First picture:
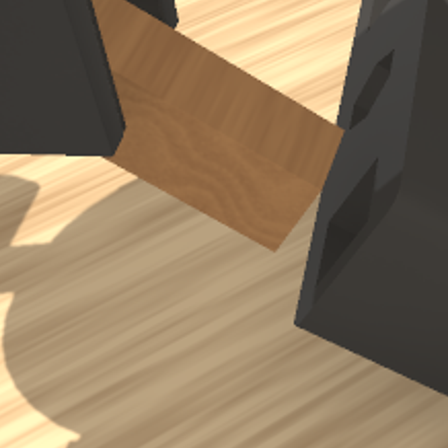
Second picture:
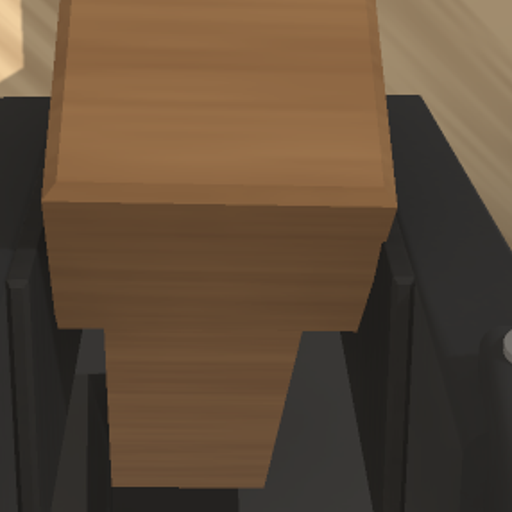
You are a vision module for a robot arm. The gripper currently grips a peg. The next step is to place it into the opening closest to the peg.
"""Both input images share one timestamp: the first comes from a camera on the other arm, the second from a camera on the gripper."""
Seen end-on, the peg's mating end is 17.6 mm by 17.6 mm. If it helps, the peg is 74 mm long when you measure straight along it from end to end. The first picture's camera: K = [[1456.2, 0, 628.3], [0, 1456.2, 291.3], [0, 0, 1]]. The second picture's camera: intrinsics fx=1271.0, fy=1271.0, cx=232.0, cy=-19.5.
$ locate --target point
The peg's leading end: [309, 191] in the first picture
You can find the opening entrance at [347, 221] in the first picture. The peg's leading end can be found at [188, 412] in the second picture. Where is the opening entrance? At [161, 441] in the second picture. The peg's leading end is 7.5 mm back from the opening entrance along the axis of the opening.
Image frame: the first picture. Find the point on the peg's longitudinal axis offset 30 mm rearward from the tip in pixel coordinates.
[153, 101]
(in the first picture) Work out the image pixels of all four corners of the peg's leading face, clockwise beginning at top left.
[344, 130], [321, 190], [274, 252], [299, 191]
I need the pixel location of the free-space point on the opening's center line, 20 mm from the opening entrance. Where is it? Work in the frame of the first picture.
[243, 169]
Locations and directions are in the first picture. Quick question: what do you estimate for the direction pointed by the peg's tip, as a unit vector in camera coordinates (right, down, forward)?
[0.81, 0.48, 0.34]
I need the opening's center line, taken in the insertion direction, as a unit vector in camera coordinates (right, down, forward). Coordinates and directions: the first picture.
[0.80, 0.43, 0.41]
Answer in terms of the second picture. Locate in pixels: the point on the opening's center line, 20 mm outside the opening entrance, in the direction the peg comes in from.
[147, 382]
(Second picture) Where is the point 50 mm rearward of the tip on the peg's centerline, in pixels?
[206, 210]
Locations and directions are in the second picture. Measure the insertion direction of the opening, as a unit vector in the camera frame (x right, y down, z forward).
[0.03, 0.62, 0.79]
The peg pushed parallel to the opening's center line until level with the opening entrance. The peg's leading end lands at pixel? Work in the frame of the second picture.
[192, 433]
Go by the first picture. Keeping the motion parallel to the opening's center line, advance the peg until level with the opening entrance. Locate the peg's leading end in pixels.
[347, 210]
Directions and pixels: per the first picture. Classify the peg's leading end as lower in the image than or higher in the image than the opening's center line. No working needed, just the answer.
higher
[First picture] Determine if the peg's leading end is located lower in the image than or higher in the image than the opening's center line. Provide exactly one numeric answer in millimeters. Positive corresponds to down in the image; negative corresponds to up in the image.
-2
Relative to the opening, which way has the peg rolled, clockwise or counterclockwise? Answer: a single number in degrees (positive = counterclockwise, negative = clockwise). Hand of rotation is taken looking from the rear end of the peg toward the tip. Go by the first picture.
-3
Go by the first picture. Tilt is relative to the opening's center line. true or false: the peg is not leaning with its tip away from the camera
true
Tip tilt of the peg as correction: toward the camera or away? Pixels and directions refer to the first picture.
As correction, the tip should be tilted 4° away from the camera.
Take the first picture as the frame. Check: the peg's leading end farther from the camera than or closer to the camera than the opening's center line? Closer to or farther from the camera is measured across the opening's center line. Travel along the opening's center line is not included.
farther
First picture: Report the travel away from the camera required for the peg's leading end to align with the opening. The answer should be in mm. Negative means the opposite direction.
-4
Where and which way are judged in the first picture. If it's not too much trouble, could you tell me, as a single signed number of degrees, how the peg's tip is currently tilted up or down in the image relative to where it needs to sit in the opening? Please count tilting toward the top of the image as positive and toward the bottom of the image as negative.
-3°
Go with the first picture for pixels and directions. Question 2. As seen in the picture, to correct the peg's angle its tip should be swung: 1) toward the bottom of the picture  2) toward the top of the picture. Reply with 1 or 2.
2
